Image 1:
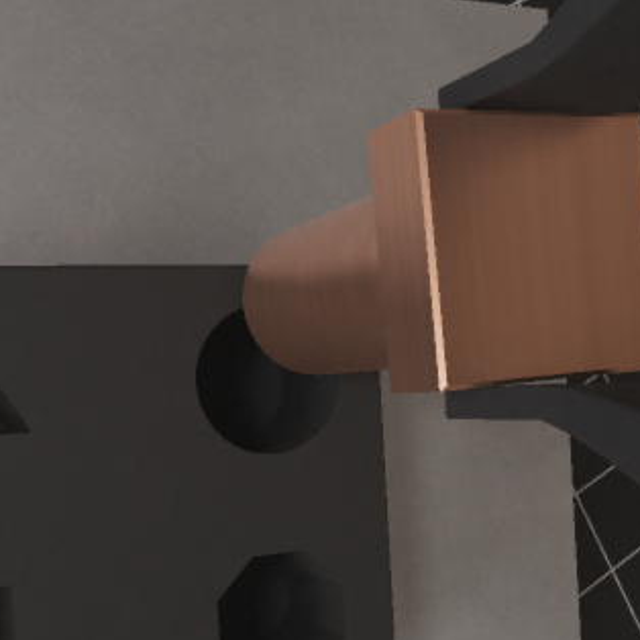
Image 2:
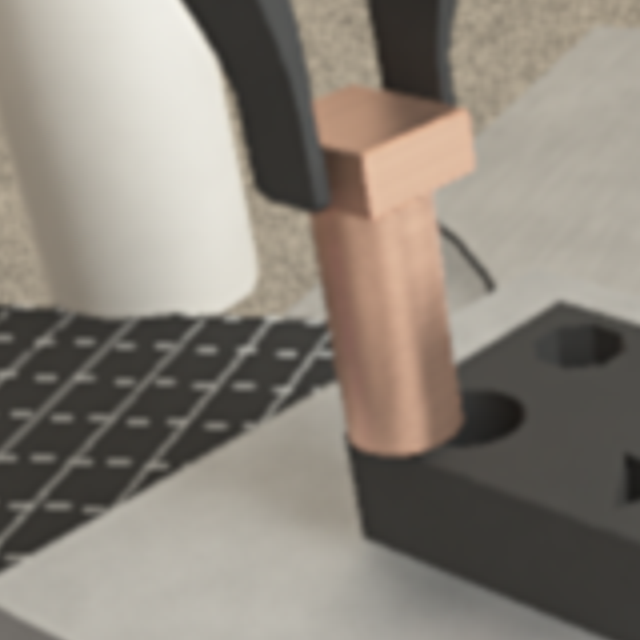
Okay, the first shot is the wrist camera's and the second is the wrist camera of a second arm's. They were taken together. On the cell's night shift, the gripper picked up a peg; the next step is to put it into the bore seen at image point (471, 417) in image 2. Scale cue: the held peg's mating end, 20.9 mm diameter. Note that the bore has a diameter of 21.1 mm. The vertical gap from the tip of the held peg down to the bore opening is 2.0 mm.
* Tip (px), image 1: (314, 300)
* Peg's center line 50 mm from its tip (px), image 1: (496, 257)
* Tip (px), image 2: (404, 423)
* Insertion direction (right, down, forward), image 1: [-0.46, 0.01, 0.89]
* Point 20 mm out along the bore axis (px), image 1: (323, 374)
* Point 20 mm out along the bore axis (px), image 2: (459, 325)

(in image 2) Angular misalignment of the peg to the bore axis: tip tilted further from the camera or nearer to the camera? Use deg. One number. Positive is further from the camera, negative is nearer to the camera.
0
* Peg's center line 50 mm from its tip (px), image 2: (366, 172)
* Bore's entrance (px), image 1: (269, 378)
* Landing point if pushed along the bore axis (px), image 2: (406, 433)
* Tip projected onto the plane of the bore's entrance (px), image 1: (308, 301)

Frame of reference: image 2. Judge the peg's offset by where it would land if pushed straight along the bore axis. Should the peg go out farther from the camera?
Yes

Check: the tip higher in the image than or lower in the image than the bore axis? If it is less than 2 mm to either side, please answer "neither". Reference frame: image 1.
Higher

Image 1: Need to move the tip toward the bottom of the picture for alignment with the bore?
Yes
